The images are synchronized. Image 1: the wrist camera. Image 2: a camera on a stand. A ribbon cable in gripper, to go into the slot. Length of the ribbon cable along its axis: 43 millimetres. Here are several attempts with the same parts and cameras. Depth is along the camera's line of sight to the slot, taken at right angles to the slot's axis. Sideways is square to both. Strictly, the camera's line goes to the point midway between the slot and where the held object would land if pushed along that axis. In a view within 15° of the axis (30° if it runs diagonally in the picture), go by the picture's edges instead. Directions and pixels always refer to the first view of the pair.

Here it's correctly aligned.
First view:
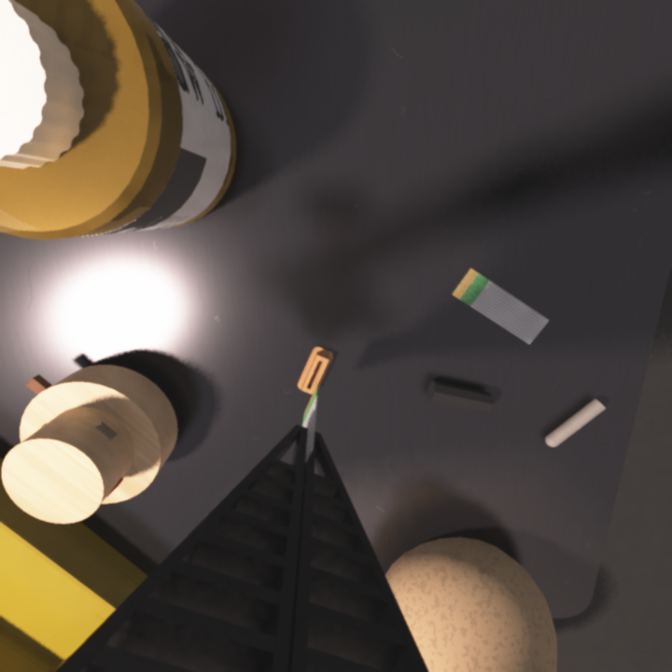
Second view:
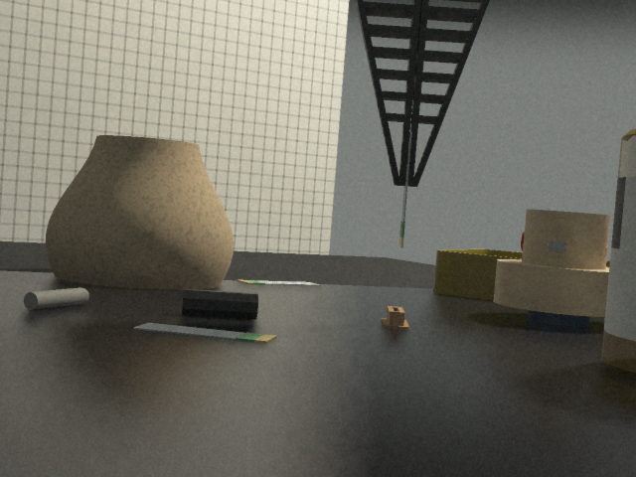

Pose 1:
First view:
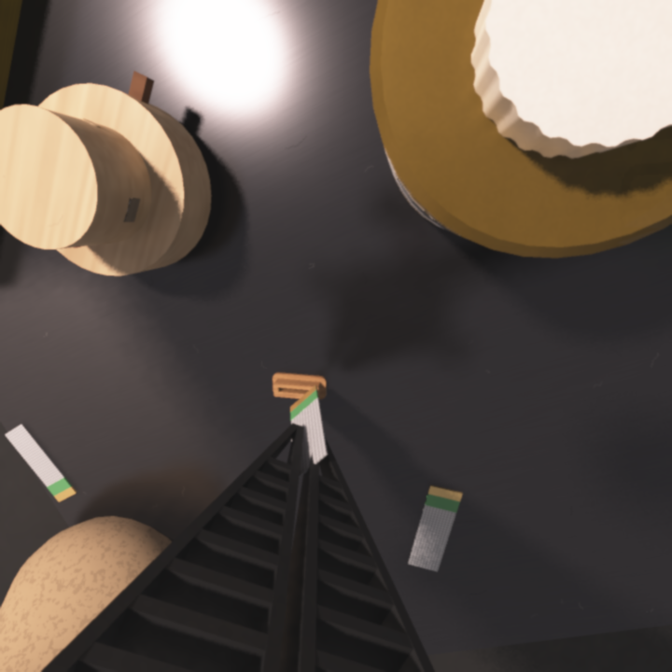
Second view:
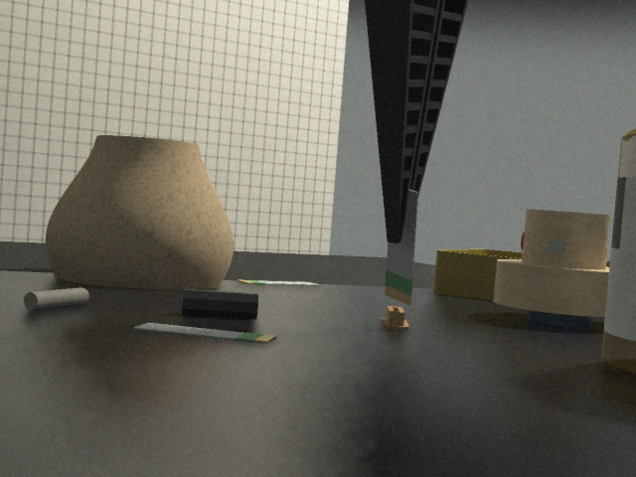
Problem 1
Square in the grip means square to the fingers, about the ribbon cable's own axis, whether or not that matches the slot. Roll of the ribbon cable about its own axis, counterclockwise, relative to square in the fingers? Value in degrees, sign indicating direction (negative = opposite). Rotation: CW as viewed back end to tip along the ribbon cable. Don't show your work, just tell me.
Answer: -24

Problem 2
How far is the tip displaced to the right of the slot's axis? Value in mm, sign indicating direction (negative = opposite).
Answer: 3.6

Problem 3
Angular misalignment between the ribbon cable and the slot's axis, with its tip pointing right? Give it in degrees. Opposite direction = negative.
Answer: -15

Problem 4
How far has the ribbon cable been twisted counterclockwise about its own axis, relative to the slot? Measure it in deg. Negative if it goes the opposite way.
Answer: 43
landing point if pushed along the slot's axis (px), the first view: (306, 392)

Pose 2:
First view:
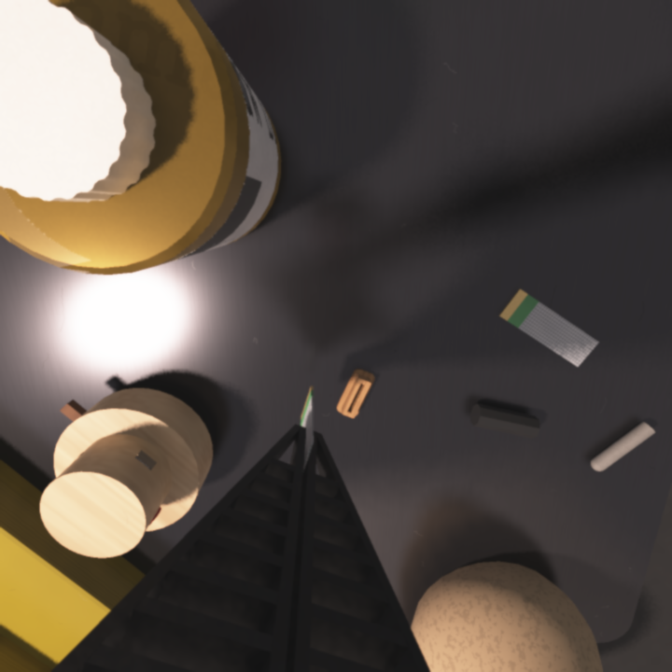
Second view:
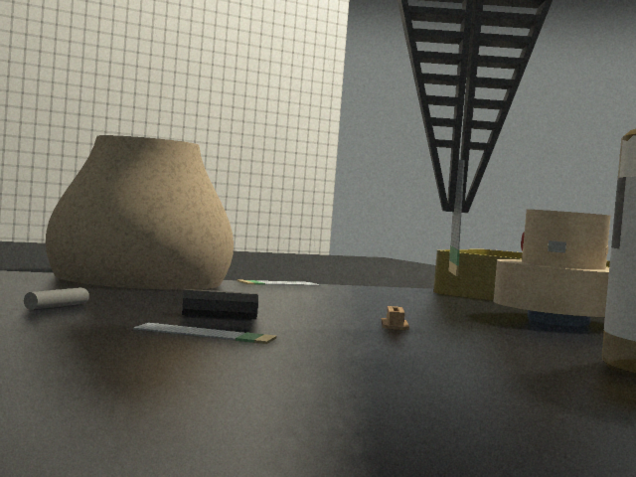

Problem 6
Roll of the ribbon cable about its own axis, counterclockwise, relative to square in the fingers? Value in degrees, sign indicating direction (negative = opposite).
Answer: 6

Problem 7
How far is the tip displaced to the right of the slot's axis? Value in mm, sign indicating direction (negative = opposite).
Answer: -20.1

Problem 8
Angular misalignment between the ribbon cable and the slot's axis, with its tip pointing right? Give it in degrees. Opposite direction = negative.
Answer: -3

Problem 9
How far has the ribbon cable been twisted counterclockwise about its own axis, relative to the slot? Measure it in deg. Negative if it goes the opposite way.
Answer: 6

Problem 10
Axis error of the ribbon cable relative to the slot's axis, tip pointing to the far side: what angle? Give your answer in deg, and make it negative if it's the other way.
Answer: 3
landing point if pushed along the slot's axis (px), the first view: (309, 385)

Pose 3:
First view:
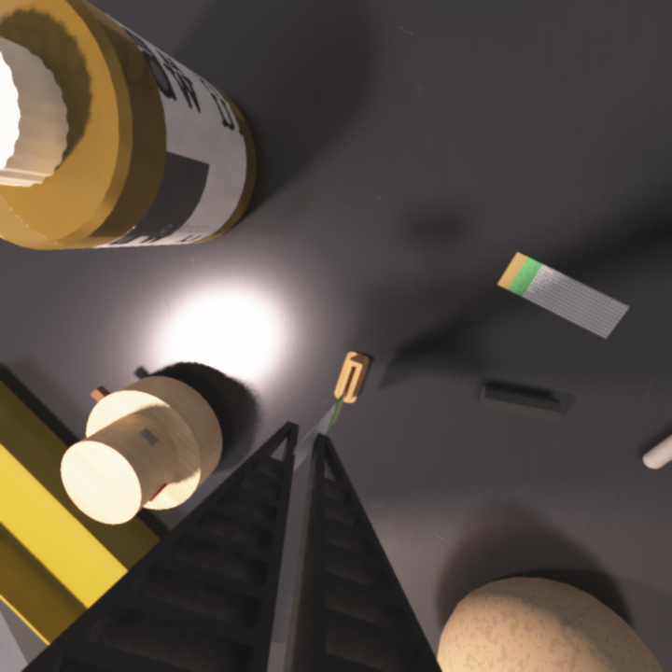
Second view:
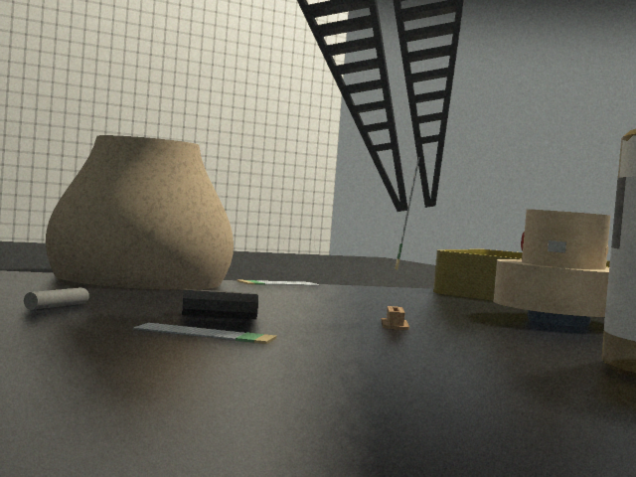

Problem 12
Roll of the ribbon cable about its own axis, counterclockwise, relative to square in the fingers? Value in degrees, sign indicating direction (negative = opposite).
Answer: 6

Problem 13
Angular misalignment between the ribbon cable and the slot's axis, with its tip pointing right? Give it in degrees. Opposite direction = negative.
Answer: 6

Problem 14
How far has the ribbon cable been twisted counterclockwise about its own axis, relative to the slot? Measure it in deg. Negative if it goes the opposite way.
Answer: -2

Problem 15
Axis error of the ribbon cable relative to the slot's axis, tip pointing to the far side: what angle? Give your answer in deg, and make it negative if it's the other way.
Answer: -4
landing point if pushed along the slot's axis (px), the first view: (348, 391)

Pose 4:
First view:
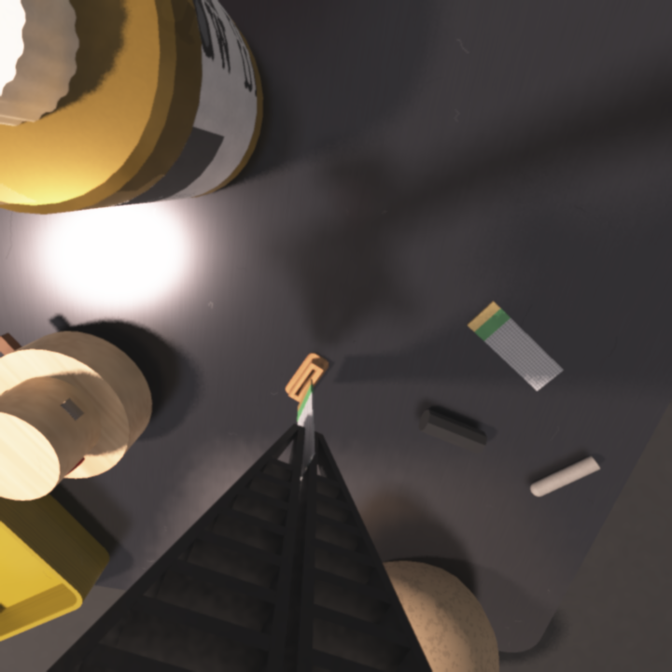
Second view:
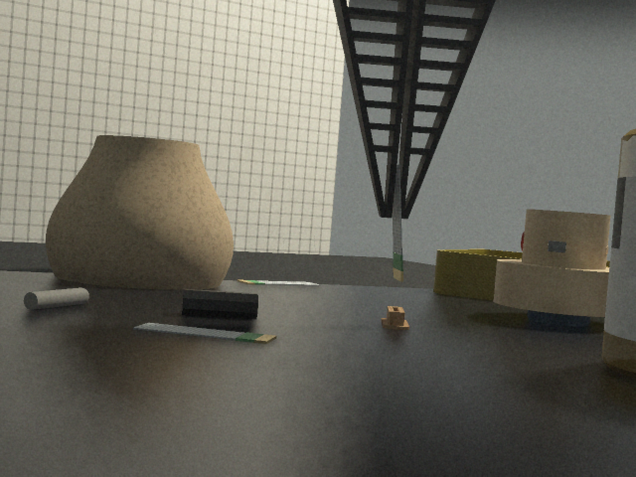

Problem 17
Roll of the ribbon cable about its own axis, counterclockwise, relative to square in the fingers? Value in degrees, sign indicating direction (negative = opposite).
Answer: 0

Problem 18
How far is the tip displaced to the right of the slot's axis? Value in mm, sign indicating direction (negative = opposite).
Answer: 0.8

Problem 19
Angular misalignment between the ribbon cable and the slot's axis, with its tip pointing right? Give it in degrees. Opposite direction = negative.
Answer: -7

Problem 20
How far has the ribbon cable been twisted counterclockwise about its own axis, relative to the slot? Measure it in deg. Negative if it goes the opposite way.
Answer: 10
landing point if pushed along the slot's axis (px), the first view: (308, 379)
